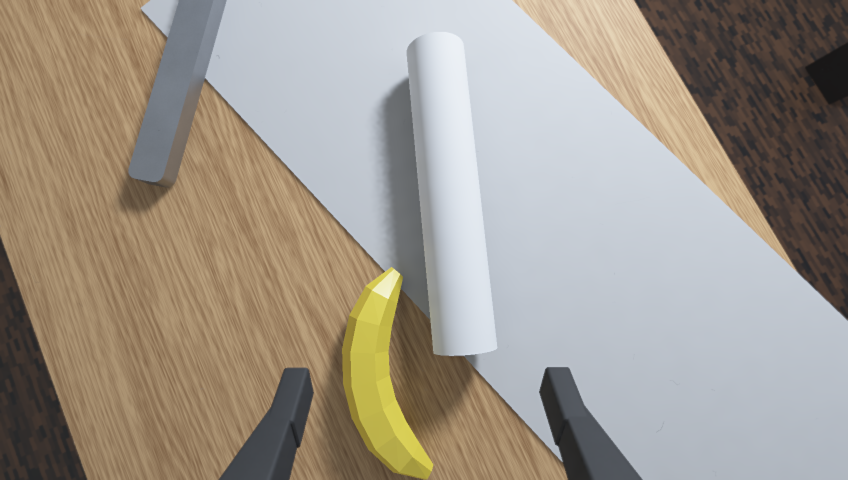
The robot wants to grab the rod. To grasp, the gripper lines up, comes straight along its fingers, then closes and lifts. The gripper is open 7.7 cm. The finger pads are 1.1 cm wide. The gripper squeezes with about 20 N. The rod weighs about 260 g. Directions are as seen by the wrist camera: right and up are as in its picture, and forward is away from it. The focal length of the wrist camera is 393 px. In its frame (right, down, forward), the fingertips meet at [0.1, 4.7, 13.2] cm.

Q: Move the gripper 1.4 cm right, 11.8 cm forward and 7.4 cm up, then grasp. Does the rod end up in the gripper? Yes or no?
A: No

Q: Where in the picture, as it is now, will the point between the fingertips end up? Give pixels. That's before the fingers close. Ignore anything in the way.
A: [447, 196]

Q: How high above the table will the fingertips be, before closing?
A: 4.2 cm
